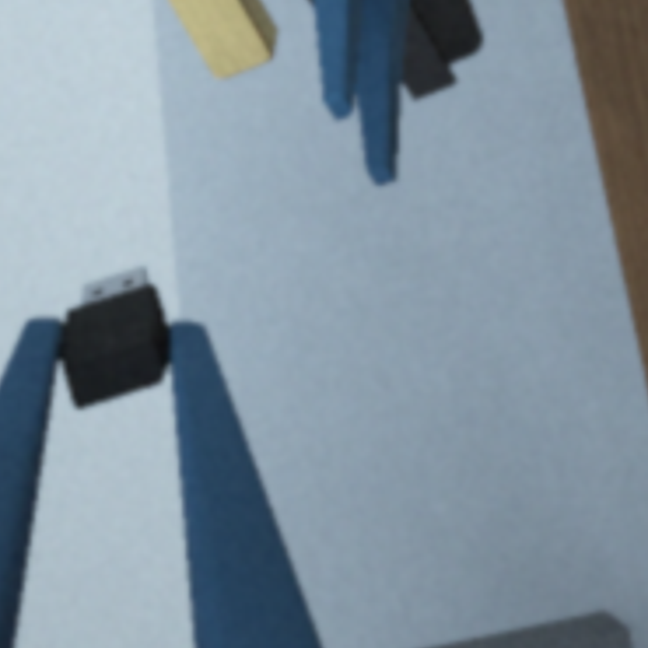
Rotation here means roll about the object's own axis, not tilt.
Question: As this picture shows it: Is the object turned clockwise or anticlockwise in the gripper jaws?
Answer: anticlockwise
